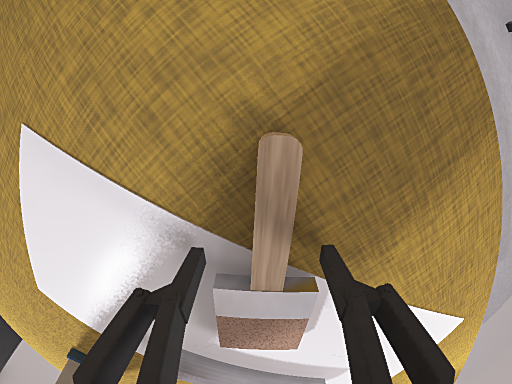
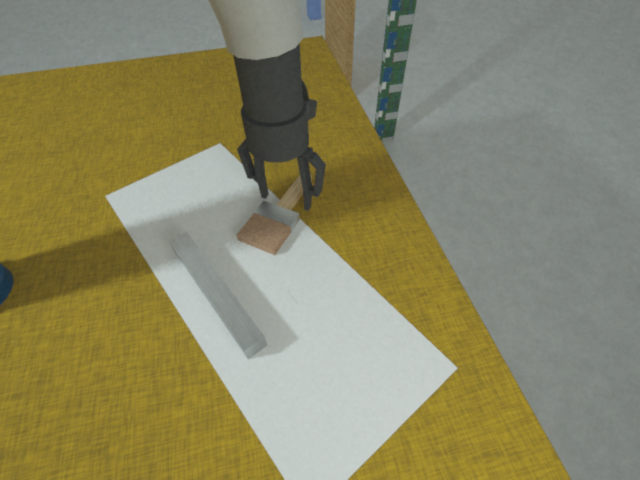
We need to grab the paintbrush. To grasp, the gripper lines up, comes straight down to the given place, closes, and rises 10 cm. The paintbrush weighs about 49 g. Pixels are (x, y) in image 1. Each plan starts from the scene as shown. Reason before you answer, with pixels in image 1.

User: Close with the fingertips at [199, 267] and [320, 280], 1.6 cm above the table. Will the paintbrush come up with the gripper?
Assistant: Way in: clear.
Between the pads: nothing. They close 0.4 cm short of it.
Answer: No

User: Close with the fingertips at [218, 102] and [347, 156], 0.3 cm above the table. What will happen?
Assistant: Way in: clear.
The fingers overlap it by 0.9 cm from their tips.
They meet a corner or a slope.
That's too steep for friction to hold.
Answer: It slips out as the fingers close.

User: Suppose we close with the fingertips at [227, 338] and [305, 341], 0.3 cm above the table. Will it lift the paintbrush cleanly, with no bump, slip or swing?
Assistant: Way in: a finger hits the paintbrush at [226, 343].
Answer: No.
